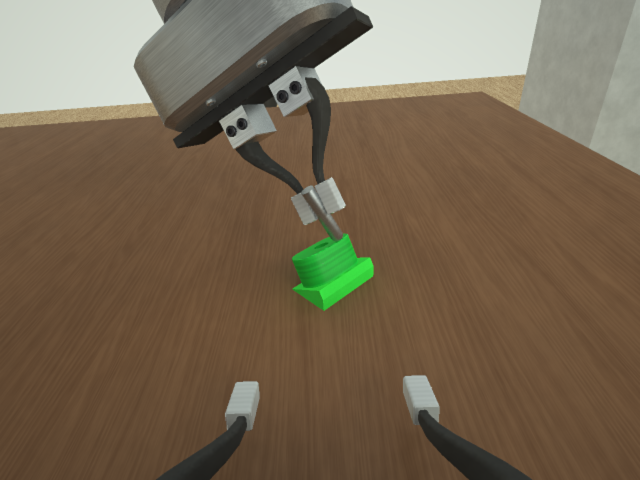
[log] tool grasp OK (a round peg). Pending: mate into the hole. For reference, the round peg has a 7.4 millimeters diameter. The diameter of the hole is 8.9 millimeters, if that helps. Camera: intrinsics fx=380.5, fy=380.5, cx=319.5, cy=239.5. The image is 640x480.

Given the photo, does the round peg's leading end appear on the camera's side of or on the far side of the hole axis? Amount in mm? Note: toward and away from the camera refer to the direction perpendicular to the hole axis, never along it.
Can't tell exactly from this view: somewhere between 12 mm to the camera's side and 1 mm to the far side. I'd look again from closer, or from another side.
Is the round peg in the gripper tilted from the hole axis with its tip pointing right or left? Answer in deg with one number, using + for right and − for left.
10.5
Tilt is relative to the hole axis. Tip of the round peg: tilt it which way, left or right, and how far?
10.5° to the left
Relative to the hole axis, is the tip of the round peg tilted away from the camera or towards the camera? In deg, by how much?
18.5 degrees away
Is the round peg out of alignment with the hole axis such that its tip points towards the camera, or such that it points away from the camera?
Away
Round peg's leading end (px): [339, 239]
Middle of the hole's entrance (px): [321, 245]
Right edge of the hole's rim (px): [328, 242]
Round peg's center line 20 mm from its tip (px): [321, 212]
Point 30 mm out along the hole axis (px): [301, 197]
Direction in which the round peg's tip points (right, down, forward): [0.50, 0.73, 0.47]
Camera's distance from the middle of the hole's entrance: 22.0 cm
